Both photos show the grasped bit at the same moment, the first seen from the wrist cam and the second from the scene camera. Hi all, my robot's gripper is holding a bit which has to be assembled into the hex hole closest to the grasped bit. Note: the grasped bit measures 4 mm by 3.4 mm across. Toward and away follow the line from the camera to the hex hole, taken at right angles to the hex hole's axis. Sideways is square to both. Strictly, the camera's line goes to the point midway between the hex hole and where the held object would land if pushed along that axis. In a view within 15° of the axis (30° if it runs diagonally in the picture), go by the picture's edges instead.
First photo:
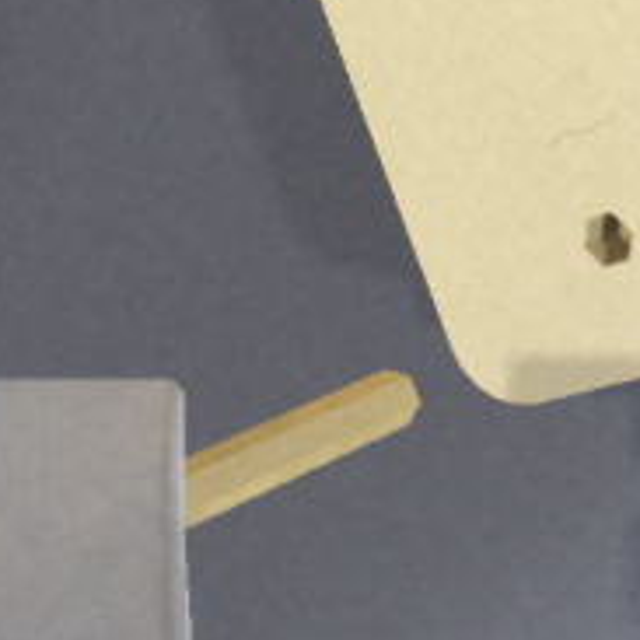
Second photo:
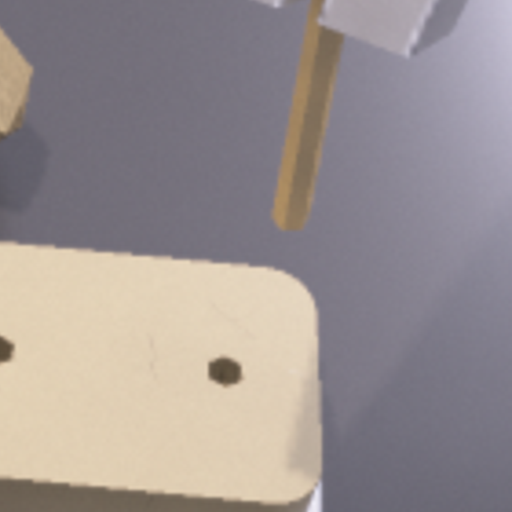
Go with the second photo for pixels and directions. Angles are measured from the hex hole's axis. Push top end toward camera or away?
away
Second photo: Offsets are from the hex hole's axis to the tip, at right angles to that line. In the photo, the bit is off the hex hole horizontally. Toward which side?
The right side
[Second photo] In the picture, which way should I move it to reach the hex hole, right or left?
left
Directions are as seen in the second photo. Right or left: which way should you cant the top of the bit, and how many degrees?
Right, 4 degrees
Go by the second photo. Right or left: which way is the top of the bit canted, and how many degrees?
Left, 4 degrees
